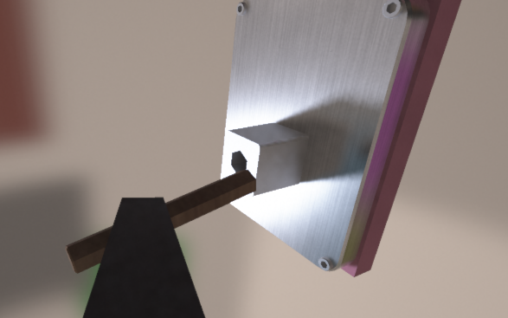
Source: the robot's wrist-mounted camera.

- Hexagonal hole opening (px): x=238, y=162
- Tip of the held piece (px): x=249, y=180
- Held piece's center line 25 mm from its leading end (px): x=195, y=203
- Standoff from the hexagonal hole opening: 8.8 mm
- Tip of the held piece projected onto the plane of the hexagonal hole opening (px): x=266, y=175
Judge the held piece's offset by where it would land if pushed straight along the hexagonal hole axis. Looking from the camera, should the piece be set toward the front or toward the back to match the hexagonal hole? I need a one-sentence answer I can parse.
It should be set toward the back.
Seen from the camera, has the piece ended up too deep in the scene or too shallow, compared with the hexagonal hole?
Too shallow
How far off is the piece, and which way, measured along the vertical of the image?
7.9 mm toward the bottom
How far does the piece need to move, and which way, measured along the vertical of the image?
7.9 mm toward the top
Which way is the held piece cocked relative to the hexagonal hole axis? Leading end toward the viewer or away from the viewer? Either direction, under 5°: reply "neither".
neither
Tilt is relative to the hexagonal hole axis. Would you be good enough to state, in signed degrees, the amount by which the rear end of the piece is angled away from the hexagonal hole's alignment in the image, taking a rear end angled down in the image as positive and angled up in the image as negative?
+9°
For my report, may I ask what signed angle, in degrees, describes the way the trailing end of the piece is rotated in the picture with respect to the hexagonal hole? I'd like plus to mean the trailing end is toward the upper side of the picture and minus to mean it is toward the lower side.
-9°
